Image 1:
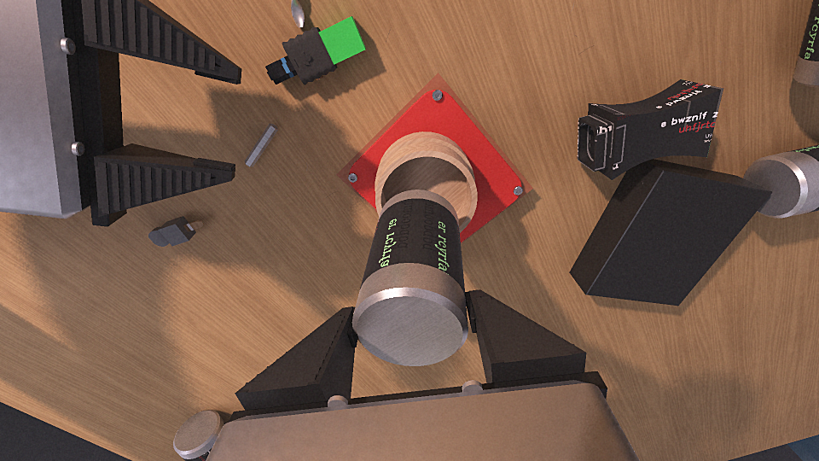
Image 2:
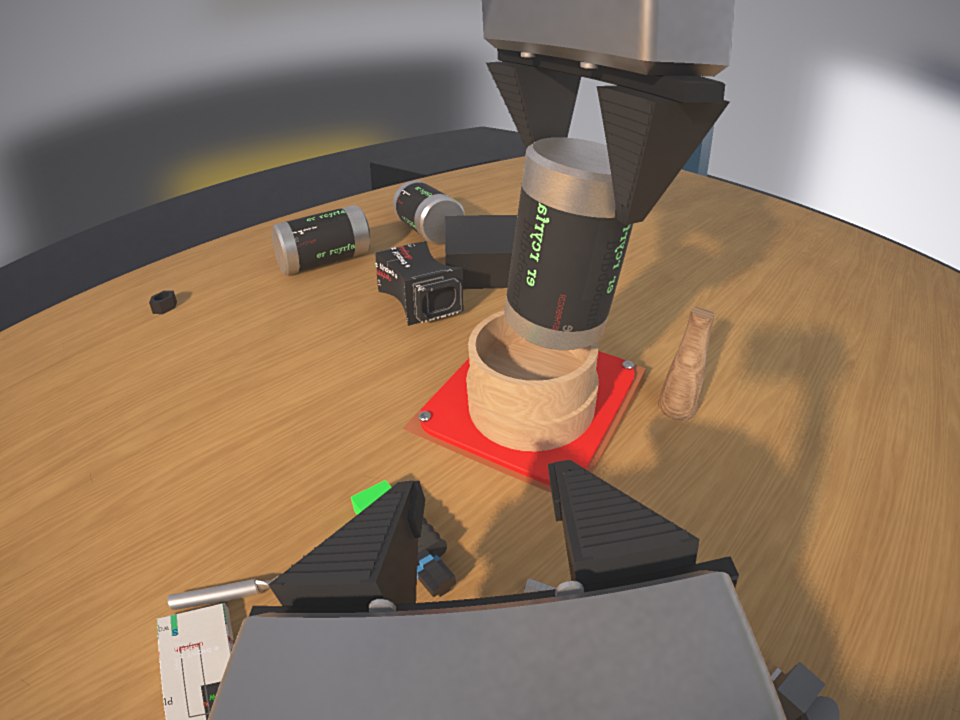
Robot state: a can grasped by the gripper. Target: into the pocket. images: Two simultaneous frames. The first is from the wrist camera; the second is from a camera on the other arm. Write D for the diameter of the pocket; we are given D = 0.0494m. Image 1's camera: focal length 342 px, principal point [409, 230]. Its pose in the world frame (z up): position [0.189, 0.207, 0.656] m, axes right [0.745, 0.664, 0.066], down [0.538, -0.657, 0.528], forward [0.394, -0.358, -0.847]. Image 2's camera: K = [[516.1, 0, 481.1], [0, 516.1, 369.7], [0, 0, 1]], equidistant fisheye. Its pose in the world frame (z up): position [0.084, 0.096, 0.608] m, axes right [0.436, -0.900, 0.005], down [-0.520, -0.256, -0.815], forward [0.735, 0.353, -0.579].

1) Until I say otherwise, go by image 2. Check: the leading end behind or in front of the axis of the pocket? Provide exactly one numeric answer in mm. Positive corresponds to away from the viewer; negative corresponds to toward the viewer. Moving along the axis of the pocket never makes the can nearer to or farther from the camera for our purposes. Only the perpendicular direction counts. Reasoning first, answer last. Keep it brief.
Image 2: leading end at [553, 321], pocket at [533, 342]
Image 1: leading end at [418, 223], pocket at [426, 201]
Let g be the gap along the axis, d the offset away from image 2's camera, and s the offset to the right in image 2
s ≈ 8.3 mm
In image 2 it looks 8.8 mm out along the axis: 0.8 g + 0.61 d - 0.01 s = 8.8
In image 1 it looks -5.1 mm across the axis (right is positive): 0.87 d - 0.49 s = -5.1
Solving: g = 12.0 mm, d = -1.2 mm
=> -1.2
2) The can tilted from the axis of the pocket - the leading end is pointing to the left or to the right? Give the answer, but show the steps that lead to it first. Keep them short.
Leading end at [553, 321]
50 mm back along its center line: [576, 209]
If it were straight, that would be at [557, 207]
The difference has a component of 18.8 px to the right
At about 2.8 px/mm, that's 18.8 / 2.8 = 6.7 mm
Its tail end leans asin(6.7 / 50) = 8° that way, so its leading end points to the left
=> Left
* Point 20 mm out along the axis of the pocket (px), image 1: [427, 217]
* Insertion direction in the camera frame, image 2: [0.05, 0.76, 0.65]
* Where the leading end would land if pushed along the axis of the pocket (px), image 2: [552, 344]
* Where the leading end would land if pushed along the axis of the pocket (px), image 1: [418, 213]
